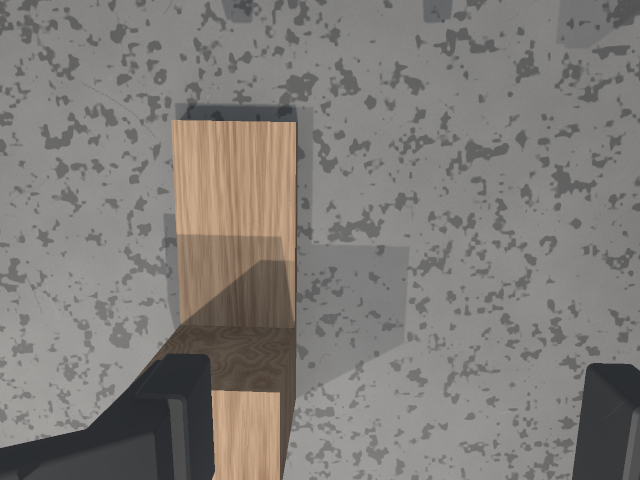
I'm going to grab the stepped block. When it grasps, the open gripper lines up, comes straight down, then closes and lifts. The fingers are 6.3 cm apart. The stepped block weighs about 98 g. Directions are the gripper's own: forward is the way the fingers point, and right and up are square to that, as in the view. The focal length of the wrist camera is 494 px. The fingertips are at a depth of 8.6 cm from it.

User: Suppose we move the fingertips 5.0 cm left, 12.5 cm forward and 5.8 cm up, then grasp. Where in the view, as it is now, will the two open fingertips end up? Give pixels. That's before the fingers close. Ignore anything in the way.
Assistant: (162, 107) and (319, 108)

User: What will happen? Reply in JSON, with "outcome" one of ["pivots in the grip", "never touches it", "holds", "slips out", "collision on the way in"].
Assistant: {"outcome": "holds"}
